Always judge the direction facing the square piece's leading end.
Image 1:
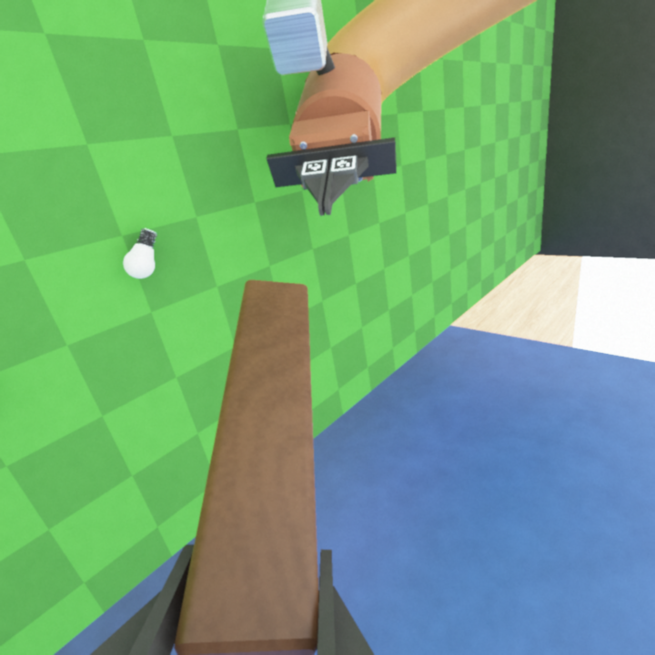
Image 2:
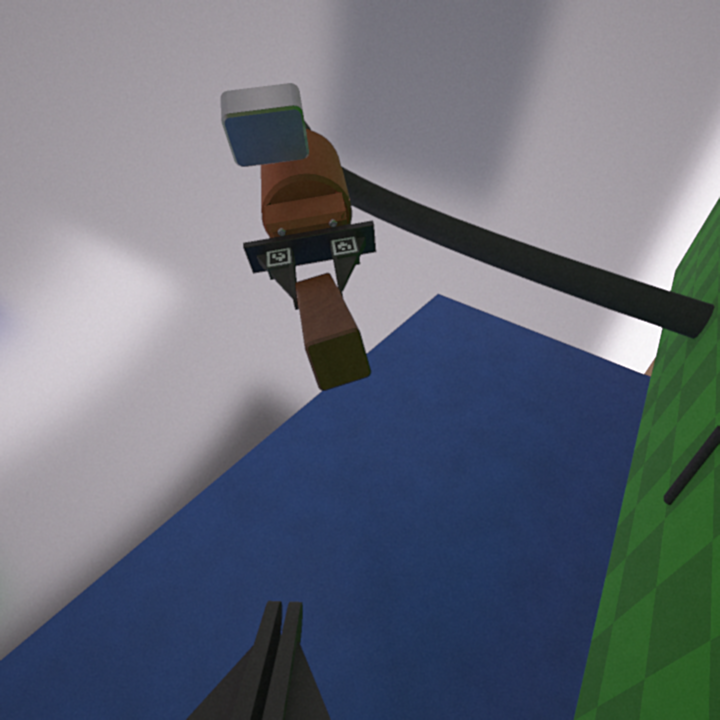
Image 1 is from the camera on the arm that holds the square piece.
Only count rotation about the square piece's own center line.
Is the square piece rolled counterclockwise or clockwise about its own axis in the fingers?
counterclockwise
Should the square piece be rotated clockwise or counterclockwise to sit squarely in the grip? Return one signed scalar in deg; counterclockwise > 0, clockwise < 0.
-6
